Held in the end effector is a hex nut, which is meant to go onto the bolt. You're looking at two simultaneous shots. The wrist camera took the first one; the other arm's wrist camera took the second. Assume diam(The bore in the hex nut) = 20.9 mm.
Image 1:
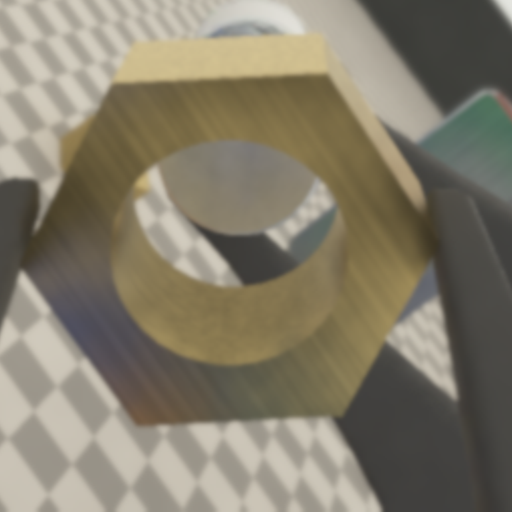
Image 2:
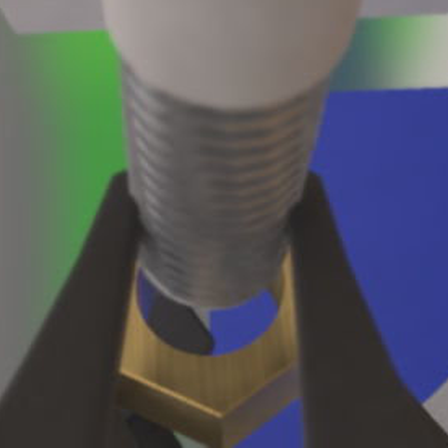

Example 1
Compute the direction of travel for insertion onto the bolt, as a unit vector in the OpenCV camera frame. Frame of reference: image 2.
[0.09, -0.57, -0.82]
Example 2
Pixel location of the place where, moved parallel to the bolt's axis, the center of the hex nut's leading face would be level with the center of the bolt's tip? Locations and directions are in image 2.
[213, 239]
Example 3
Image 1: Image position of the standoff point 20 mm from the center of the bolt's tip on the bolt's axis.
[236, 200]
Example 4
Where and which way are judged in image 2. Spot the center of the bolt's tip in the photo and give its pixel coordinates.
[212, 237]
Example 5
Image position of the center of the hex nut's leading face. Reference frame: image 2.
[210, 282]
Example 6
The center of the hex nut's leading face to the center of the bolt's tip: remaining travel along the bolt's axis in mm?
15.0 mm
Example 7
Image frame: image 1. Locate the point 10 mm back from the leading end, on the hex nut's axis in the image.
[233, 225]
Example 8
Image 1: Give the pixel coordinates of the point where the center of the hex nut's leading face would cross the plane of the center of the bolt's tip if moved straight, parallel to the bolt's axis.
[240, 157]
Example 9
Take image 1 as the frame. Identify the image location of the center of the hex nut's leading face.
[236, 190]
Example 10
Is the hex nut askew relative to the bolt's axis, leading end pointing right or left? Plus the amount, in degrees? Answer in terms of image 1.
1° right
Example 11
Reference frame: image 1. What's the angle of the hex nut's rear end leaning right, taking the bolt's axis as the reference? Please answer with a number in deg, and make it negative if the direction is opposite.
-1
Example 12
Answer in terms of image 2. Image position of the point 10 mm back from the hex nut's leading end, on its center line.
[212, 310]
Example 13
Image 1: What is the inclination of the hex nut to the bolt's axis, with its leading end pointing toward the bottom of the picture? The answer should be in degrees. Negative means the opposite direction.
-5
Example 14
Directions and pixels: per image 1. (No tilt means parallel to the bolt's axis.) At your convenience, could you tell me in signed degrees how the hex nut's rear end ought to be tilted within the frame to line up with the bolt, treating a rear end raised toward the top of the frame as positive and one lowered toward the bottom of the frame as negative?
+5°
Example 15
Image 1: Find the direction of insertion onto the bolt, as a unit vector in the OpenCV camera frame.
[-0.04, -0.10, 0.99]
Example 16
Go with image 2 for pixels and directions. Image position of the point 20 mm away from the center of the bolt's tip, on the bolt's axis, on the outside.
[207, 293]
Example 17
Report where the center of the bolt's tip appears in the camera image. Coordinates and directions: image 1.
[240, 154]
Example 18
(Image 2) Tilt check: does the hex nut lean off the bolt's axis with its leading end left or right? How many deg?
4° left
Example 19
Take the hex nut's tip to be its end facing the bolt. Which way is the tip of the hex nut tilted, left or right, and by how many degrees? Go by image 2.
Left, 4 degrees
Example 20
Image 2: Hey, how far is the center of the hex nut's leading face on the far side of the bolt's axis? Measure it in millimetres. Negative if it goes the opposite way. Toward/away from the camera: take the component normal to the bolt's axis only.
-0.2
